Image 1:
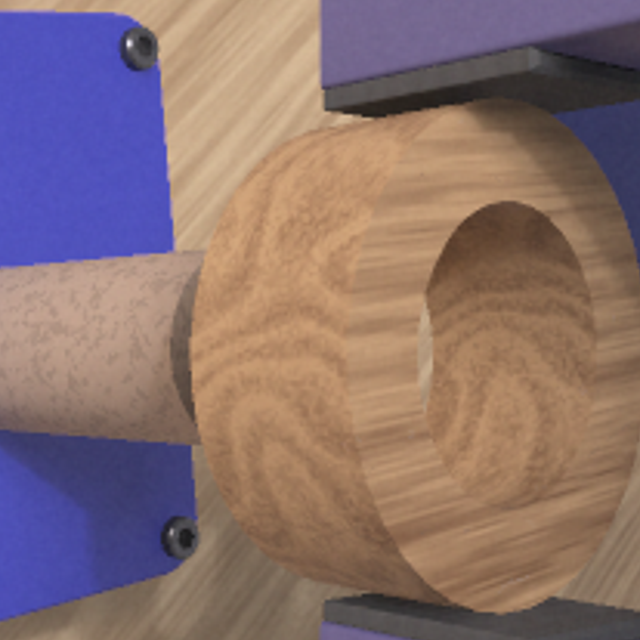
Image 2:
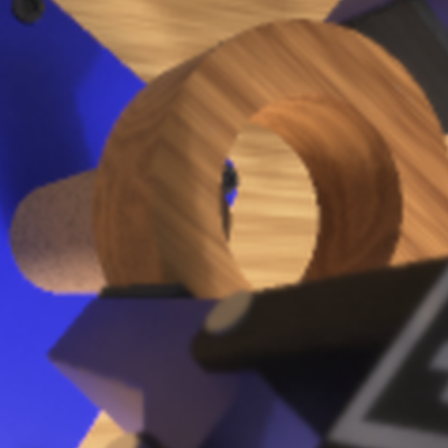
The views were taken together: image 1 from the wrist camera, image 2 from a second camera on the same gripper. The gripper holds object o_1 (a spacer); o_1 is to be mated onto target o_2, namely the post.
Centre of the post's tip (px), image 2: (169, 219)
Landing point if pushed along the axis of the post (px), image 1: (227, 355)
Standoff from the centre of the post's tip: 15 mm
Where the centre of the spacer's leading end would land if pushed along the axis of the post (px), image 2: (182, 225)
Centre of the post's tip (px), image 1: (242, 347)
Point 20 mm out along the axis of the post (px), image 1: (413, 346)
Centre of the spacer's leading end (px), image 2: (238, 216)
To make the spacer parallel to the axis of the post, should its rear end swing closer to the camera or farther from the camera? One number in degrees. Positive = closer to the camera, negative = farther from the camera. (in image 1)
0.0
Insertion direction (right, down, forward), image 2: [-0.35, -0.01, 0.94]
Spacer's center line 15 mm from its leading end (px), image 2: (309, 205)
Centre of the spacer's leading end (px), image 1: (349, 355)
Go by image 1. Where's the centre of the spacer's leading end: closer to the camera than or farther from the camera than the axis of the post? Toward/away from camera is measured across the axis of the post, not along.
Closer
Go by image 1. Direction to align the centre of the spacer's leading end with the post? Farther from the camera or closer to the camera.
Farther
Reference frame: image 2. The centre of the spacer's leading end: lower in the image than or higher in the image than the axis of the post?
Lower
